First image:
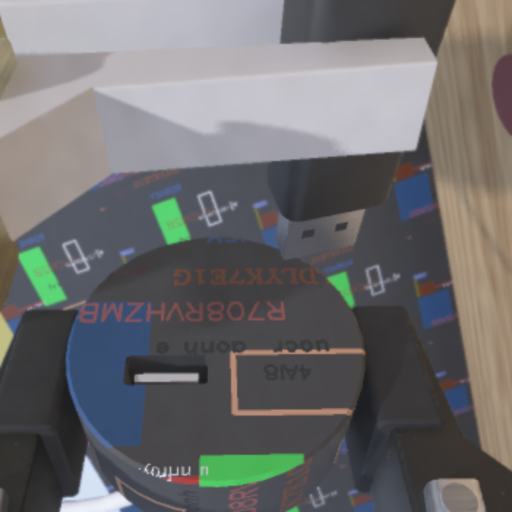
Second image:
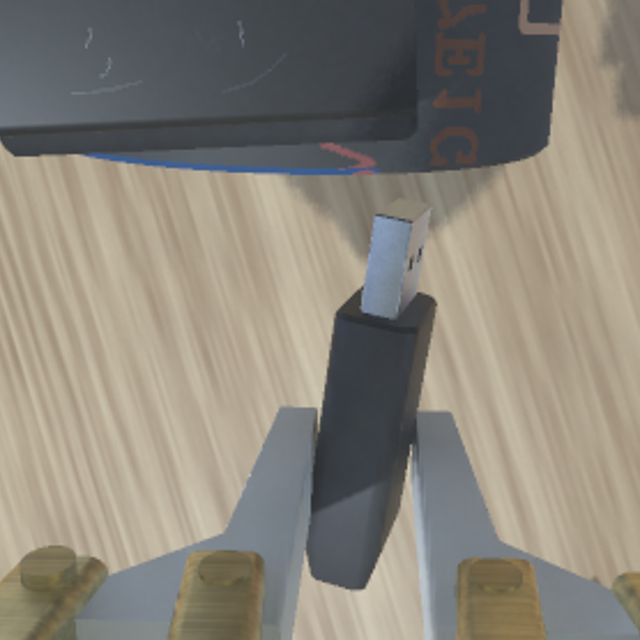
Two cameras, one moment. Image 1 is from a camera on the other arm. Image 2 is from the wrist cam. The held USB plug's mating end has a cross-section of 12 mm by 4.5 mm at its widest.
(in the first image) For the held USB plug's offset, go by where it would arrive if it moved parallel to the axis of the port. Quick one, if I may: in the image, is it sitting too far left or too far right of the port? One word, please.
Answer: right
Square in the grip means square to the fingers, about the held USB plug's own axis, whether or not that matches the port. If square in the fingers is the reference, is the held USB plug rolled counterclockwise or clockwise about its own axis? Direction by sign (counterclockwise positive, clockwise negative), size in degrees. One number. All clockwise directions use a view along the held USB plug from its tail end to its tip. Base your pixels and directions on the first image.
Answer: 14
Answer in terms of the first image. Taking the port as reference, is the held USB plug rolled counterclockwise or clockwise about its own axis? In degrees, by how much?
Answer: 14° counterclockwise
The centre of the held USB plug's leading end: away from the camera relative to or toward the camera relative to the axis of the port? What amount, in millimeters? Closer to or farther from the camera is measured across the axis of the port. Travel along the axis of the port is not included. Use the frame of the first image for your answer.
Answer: 19 mm away
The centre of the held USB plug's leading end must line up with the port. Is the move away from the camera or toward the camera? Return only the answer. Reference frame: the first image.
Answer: toward
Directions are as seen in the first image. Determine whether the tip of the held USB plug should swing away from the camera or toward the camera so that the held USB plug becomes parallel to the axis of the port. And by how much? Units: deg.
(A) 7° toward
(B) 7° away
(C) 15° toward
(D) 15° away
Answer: A
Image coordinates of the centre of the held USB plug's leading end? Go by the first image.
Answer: (314, 242)
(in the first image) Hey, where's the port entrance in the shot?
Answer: (166, 369)
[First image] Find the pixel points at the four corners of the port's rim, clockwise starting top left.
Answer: (126, 355), (208, 354), (208, 384), (122, 385)
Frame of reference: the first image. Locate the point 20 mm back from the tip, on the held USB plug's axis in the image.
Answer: (335, 147)
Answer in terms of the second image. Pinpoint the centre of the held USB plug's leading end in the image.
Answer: (404, 208)
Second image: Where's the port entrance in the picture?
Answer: (225, 142)
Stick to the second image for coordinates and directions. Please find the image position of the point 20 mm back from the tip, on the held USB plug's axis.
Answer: (379, 363)
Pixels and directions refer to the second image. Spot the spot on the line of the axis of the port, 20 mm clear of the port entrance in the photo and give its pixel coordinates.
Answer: (230, 355)
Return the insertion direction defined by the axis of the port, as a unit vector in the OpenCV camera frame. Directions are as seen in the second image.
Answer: [0.03, -0.95, -0.32]
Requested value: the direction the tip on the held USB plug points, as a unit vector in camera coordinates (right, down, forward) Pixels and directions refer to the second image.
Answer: [0.15, -0.94, -0.32]
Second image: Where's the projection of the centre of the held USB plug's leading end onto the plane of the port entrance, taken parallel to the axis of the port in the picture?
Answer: (408, 120)
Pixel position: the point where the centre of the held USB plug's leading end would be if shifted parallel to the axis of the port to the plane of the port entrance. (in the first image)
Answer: (307, 284)
